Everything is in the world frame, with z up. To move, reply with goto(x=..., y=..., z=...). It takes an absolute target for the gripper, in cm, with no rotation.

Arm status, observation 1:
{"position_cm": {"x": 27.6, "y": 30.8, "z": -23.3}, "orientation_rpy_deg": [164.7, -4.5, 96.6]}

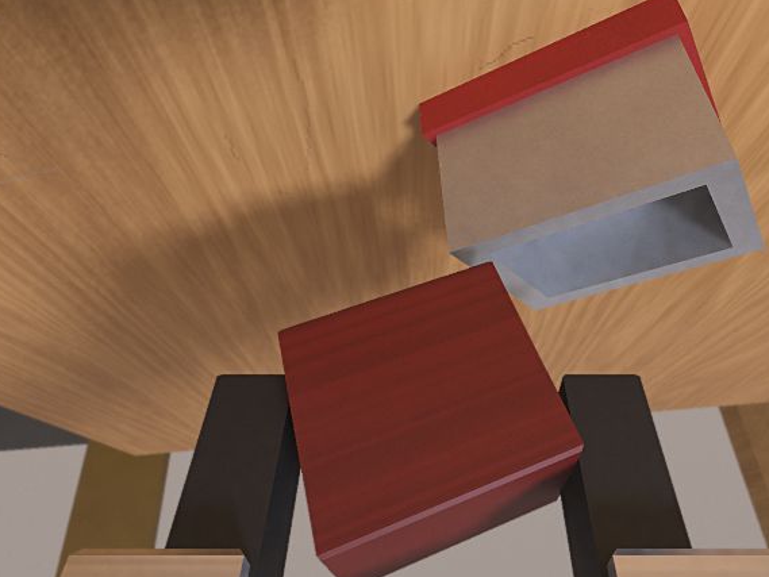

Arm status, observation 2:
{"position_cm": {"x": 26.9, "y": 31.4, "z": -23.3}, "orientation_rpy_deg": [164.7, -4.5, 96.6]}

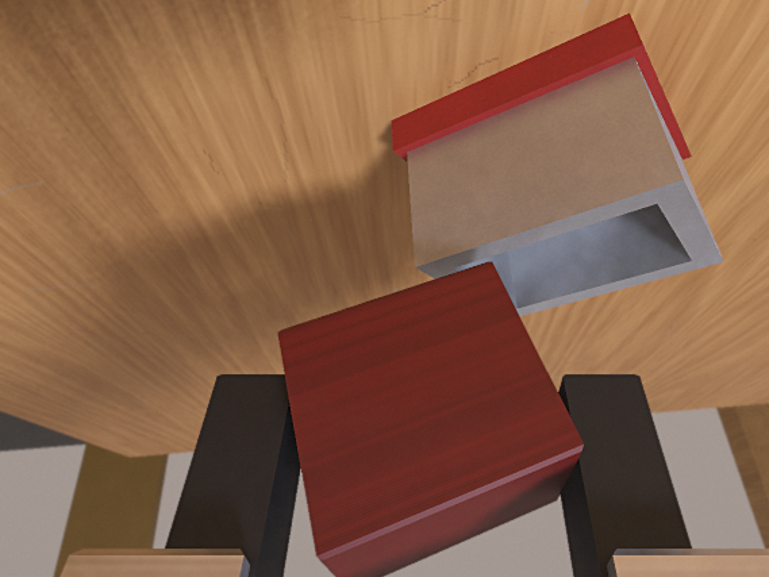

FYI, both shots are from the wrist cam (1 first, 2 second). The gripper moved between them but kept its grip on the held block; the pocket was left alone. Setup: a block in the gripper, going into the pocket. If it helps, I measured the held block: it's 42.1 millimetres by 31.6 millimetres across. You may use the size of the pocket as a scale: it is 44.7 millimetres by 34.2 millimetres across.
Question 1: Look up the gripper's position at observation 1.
{"x": 27.6, "y": 30.8, "z": -23.3}
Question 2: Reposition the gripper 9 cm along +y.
goto(x=26.9, y=40.4, z=-23.3)
